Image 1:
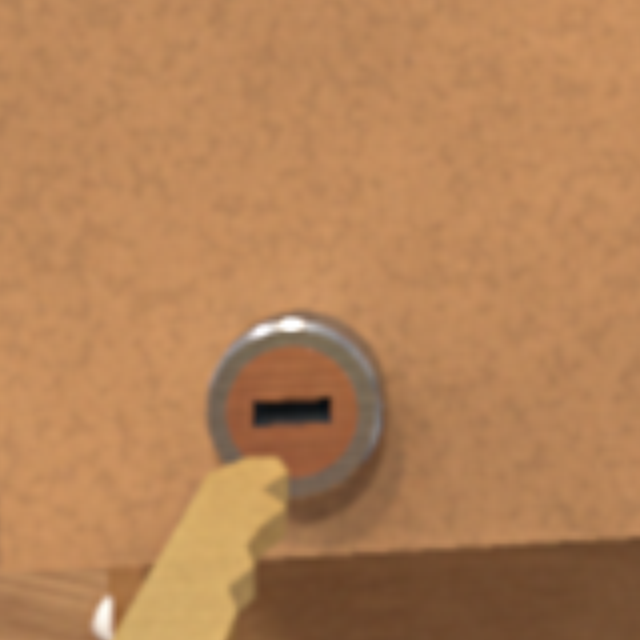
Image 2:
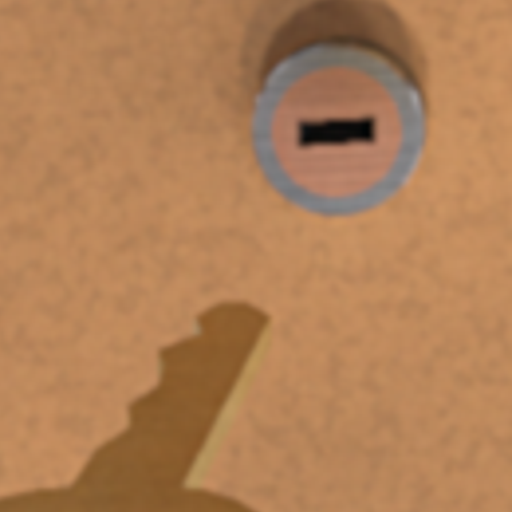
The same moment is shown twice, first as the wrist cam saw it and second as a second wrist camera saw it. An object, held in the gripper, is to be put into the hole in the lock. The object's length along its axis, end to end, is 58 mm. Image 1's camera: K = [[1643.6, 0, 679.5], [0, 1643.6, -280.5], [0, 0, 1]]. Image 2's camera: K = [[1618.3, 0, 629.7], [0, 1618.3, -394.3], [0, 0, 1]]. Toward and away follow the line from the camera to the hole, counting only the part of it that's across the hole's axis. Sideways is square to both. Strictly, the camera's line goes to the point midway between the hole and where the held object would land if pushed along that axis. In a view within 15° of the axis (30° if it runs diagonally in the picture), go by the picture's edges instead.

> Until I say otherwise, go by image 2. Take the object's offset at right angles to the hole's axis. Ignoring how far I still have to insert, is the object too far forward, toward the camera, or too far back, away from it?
It's too far back.
